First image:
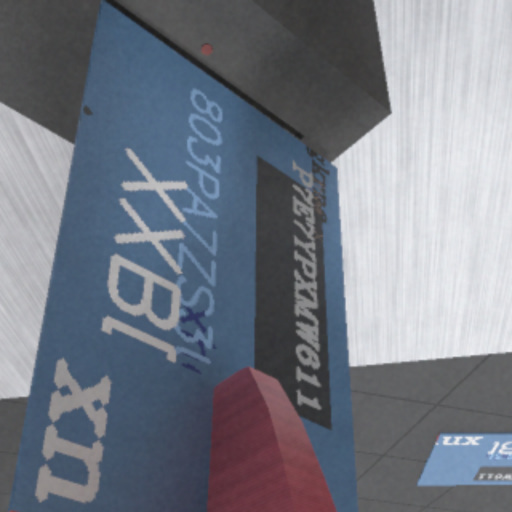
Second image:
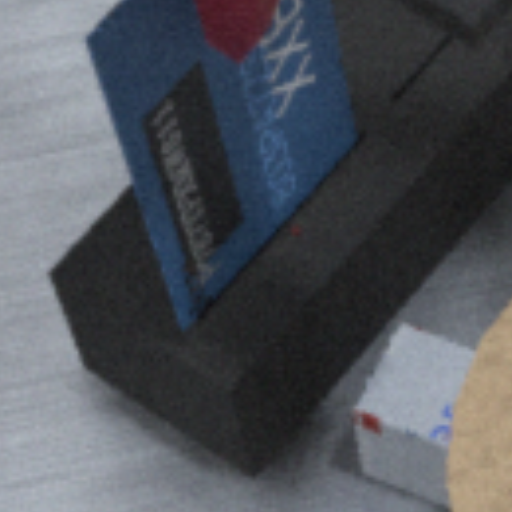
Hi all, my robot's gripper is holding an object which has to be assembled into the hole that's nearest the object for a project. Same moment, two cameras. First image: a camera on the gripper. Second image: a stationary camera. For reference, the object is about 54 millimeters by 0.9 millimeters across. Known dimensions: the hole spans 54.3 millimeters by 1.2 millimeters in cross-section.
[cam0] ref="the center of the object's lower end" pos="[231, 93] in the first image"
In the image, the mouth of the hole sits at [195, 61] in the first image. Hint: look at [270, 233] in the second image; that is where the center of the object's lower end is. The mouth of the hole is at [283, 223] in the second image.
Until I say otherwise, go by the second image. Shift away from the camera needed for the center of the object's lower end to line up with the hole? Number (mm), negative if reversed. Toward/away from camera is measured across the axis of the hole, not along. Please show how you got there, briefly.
The second image: tip at [270, 233], hole at [283, 223]
The first image: tip at [231, 93], hole at [195, 61]
Let g be the gap along the axis, d the offset away from the second image's camera, and s the offset to the right in the second image
s ≈ -2.8 mm
In the second image it looks -1.5 mm out along the axis: 0.56 g + 0.83 d = -1.5
In the first image it looks 6.6 mm across the axis (right is positive): -0.97 d - 0.23 s = 6.6
Solving: g = 6.4 mm, d = -6.1 mm
Final answer: 6.1

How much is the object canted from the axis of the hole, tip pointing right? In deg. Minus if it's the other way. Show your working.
Tip at [270, 233]
50 mm back along its center line: [229, 70]
If it were straight, that would be at [236, 74]
The difference has a component of 6.4 px left
At about 5.68 px/mm, that's 6.4 / 5.68 = 1.1 mm
Its back end leans asin(1.1 / 50) = 1° that way, so its tip points right
Final answer: 1

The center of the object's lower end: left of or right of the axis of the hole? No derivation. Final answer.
Left

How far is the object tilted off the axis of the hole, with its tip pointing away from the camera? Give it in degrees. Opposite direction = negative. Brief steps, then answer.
Tip at [270, 233]
50 mm back along its center line: [229, 70]
If it were straight, that would be at [236, 74]
The difference has a component of 5.8 px away from the camera
At about 4.65 px/mm, that's 5.8 / 4.65 = 1.2 mm
Its back end leans asin(1.2 / 50) = 1° that way, so its tip points towards the camera
Final answer: -1
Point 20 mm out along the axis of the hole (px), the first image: [191, 137]
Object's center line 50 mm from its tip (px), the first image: [222, 324]
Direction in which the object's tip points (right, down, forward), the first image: [0.03, -0.86, 0.50]
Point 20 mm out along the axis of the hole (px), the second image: [271, 164]
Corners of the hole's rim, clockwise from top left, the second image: [360, 133], [364, 136], [203, 316], [198, 313]
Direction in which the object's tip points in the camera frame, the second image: [0.02, 0.39, 0.92]
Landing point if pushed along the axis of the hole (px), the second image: [274, 251]
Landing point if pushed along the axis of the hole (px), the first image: [231, 70]

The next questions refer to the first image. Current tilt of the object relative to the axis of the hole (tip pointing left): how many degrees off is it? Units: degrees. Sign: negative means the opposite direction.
-1

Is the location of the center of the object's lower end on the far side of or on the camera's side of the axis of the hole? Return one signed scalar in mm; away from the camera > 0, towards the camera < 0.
1.6

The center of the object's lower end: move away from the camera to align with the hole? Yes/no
No
